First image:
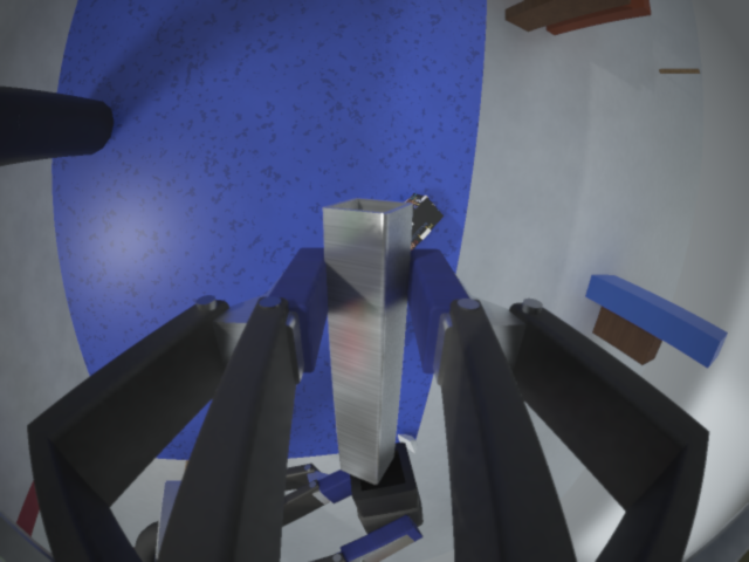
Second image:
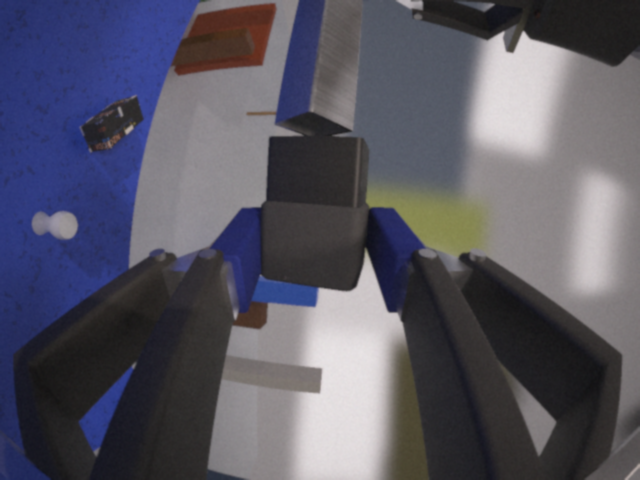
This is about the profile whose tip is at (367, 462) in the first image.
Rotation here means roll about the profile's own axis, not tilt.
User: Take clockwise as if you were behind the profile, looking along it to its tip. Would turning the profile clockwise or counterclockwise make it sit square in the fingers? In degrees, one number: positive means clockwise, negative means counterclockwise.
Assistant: -26.9
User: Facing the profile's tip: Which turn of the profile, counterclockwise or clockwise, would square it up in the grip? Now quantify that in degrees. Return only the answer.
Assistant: Clockwise, 26.9 degrees
